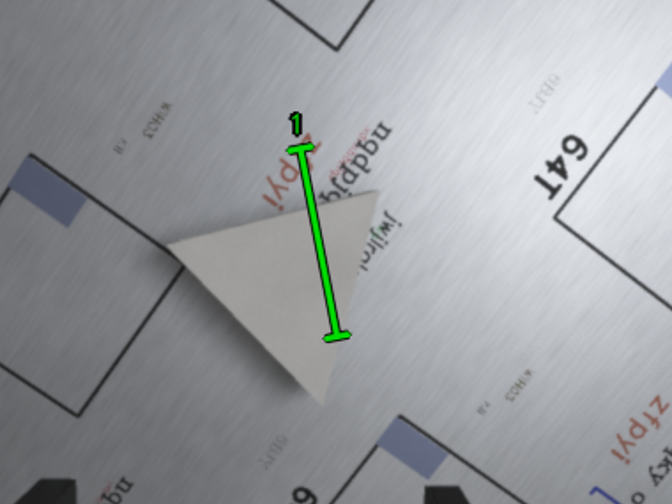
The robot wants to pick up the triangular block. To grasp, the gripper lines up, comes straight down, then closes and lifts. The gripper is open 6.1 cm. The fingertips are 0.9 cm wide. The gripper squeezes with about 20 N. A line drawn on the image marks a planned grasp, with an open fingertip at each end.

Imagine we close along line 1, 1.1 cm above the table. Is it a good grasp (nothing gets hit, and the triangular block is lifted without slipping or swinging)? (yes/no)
no
